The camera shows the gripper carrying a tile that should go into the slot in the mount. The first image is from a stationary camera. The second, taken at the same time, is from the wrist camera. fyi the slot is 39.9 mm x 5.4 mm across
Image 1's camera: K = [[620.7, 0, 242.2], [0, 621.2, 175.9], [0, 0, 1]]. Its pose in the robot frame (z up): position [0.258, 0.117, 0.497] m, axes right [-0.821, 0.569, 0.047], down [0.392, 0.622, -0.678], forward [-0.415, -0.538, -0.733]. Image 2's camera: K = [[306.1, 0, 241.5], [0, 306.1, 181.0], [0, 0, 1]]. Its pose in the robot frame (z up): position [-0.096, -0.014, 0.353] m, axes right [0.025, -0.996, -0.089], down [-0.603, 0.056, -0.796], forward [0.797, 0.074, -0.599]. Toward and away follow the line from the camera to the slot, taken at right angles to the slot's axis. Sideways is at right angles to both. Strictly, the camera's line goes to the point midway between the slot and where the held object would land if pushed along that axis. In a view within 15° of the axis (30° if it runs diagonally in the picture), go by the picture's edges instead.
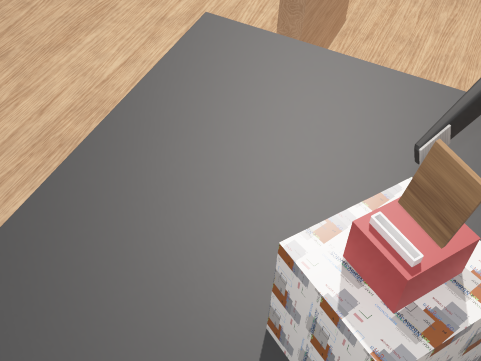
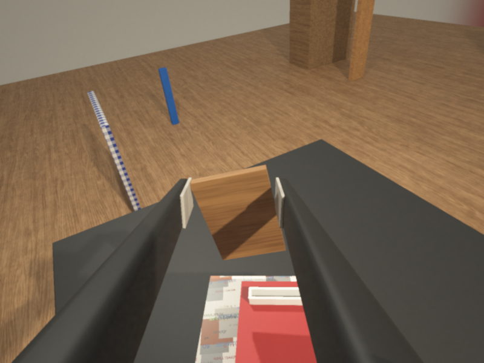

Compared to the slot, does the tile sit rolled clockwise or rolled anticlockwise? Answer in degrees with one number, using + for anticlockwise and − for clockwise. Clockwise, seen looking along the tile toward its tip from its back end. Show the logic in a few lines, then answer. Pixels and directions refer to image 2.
Across its tip, its midline runs from [223, 258] to [285, 248]
Matched to the slot, that would run from [223, 256] to [285, 249]
So it's rolled about 4° anticlockwise
So: 4
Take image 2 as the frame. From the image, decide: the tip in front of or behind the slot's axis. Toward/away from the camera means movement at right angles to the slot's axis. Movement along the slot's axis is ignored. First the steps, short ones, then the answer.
Image 2: tip at [253, 253], slot at [281, 293]
Image 1: tip at [421, 223], slot at [396, 235]
Let g be the gap along the axis, d the offset away from image 2's camera, and s the offset to the right in image 2
s ≈ -15.8 mm
In image 2 it looks 22.1 mm out along the axis: 0.54 g + 0.84 d + 0.06 s = 22.1
In image 1 it looks 11.9 mm out along the axis: 0.65 g - 0.66 d + 0.38 s = 11.9
Solving: g = 33.5 mm, d = 5.9 mm
So: Behind
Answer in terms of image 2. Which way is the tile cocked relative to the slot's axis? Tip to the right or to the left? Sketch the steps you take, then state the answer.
Tip at [253, 253]
50 mm back along its center line: [232, 190]
If it were straight, that would be at [247, 187]
The difference has a component of 15.0 px to the left
At about 1.99 px/mm, that's 15.0 / 1.99 = 7.5 mm
Its back end leans asin(7.5 / 50) = 9° that way, so its tip points to the right
So: Right
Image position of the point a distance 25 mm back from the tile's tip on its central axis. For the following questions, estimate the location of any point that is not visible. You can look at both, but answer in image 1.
[437, 200]
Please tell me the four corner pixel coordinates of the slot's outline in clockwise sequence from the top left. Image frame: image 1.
[373, 216], [379, 213], [420, 255], [414, 258]
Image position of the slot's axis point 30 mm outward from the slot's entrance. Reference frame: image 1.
[407, 206]
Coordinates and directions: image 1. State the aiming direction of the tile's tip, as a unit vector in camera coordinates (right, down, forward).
[-0.14, 0.58, 0.80]
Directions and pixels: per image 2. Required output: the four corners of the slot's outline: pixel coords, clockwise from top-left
[251, 289], [312, 289], [313, 297], [250, 296]
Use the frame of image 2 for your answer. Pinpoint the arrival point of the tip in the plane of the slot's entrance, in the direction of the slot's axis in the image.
[257, 286]
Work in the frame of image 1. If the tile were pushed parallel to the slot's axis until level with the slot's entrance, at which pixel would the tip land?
[407, 256]
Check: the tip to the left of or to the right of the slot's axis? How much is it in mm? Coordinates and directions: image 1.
11.1 mm right
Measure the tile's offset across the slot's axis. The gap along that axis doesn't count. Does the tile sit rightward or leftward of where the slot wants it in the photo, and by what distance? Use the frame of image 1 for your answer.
Rightward, 11.1 mm
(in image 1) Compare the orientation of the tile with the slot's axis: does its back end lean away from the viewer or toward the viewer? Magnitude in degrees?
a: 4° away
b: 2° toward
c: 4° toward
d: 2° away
c
